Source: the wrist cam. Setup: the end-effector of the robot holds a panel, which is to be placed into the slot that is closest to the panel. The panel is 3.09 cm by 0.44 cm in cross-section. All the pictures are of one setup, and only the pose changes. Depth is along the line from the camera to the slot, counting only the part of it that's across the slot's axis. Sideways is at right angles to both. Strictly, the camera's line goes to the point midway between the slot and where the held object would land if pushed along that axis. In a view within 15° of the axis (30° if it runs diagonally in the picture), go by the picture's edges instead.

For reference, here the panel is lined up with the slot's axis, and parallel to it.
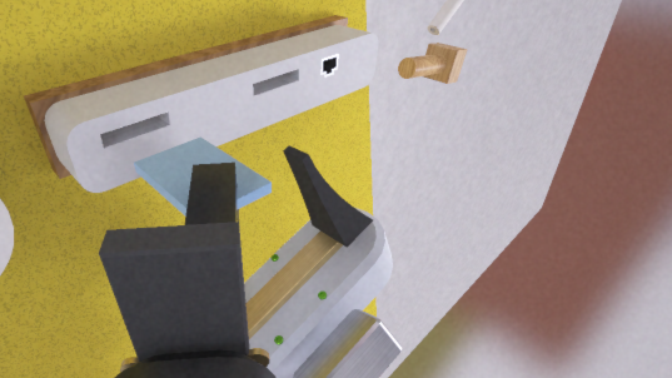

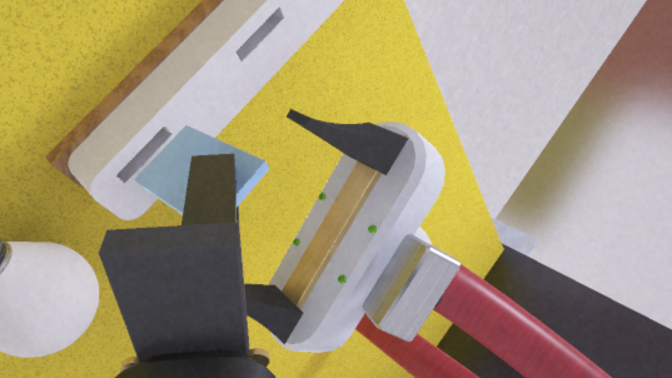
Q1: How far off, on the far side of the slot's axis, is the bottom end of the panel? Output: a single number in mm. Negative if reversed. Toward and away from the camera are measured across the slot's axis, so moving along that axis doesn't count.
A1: -14.5
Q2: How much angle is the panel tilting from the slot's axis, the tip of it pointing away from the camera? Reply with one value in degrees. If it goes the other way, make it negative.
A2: -1
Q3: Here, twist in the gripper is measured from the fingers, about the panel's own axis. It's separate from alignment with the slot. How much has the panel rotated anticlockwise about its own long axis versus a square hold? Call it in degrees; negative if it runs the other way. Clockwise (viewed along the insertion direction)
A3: +25
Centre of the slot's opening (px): [144, 154]
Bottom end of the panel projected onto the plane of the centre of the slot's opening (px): [129, 129]

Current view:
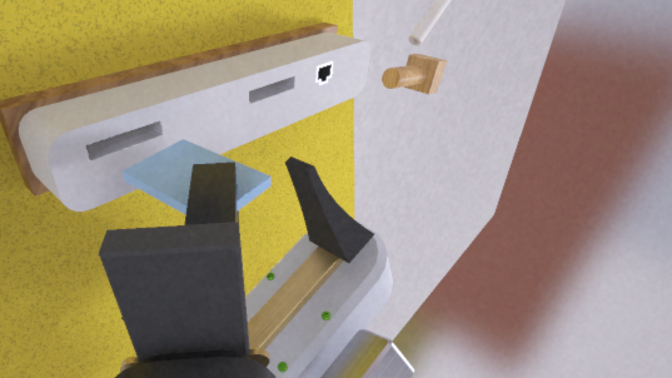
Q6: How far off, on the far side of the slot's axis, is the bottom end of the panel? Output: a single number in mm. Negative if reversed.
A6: +6.3
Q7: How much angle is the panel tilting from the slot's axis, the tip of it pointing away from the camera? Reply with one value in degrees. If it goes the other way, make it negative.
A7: -5
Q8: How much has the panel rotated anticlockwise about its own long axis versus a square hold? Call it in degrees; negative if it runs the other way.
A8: 0
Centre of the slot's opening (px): [127, 140]
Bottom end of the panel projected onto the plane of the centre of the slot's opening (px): [138, 147]

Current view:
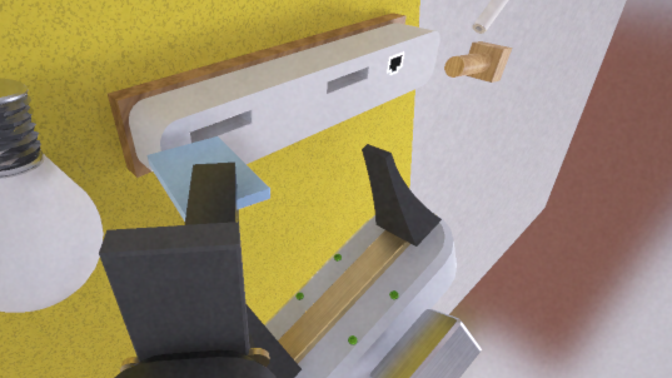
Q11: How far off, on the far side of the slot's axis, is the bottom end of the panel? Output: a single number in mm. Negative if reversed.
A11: -15.1
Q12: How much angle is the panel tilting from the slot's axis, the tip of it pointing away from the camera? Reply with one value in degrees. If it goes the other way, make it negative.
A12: +9
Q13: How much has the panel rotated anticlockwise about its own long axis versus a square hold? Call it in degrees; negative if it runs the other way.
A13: 0
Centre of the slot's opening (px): [222, 127]
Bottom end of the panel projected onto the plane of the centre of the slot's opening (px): [179, 146]

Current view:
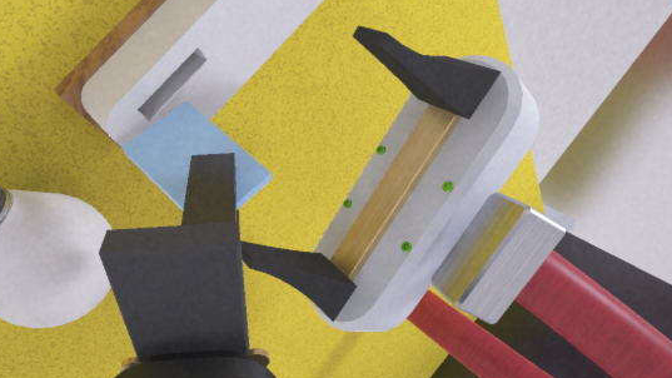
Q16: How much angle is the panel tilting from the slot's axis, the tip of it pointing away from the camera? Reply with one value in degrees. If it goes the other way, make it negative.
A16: -20
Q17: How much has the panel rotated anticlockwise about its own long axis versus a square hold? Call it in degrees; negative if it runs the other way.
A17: +19
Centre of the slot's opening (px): [173, 84]
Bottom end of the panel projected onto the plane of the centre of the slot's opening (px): [150, 121]

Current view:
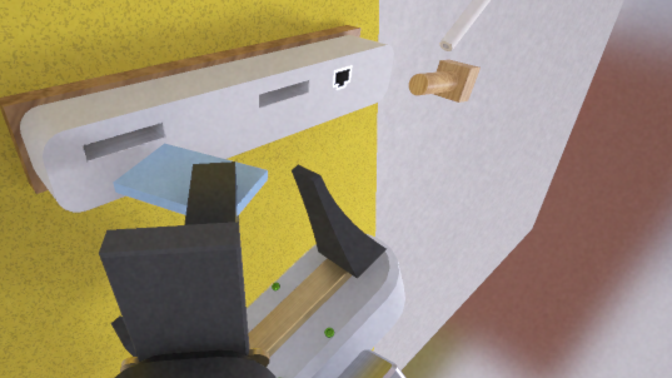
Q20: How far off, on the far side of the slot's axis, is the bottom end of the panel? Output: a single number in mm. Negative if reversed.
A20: +4.8
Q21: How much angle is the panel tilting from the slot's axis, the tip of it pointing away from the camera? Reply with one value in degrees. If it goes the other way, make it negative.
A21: -15
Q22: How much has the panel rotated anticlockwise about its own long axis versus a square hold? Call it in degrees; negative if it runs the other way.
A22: 0
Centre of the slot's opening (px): [126, 141]
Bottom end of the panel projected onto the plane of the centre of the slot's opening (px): [128, 155]

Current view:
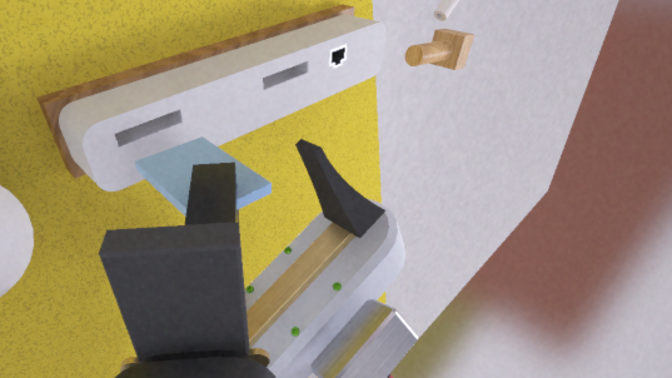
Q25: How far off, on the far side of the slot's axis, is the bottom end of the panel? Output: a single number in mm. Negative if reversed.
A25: -3.2
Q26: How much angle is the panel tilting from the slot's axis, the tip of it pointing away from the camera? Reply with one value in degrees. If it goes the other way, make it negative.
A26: +1
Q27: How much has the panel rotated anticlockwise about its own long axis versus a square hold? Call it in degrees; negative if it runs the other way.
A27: 0
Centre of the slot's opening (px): [150, 127]
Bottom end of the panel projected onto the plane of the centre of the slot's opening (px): [140, 131]
